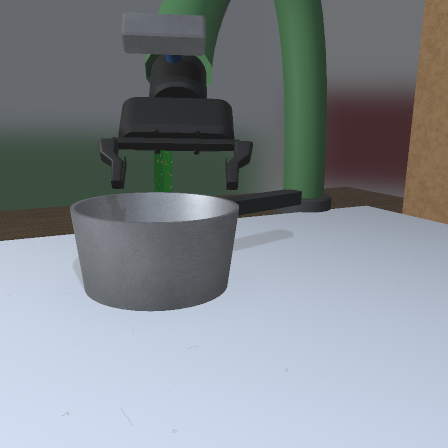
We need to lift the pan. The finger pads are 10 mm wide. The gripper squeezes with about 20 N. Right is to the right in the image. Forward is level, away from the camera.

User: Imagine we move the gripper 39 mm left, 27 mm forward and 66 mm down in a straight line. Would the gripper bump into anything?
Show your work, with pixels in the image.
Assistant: Path of the gripper's tip: [175, 185] to [134, 255]
Height above the table: 88 mm to 22 mm
After 42 mm, a finger hits the pan at [88, 200].
Answer: Yes
